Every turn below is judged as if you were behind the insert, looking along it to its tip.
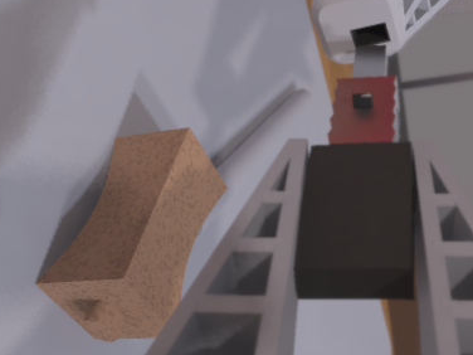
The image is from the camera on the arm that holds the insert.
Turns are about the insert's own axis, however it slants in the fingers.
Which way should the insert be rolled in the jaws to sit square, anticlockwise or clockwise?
clockwise
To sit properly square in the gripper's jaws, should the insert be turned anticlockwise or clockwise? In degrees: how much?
6.9 deg clockwise
